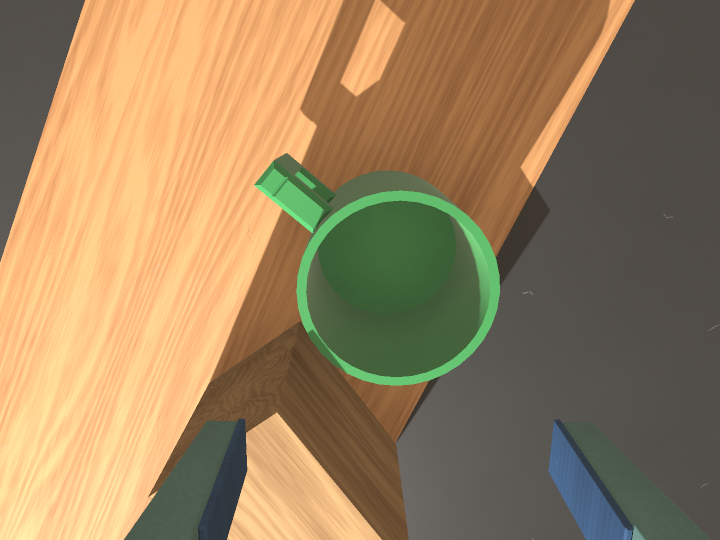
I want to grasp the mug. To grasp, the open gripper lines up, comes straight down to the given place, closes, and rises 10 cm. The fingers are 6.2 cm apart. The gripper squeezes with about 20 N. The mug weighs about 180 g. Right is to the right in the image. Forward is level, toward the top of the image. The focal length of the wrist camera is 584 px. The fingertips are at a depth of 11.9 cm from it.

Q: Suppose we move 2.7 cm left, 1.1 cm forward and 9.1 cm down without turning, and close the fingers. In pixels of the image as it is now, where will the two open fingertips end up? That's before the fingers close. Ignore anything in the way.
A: [212, 273] and [390, 274]

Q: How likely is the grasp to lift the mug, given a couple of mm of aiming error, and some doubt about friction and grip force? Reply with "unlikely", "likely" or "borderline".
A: unlikely
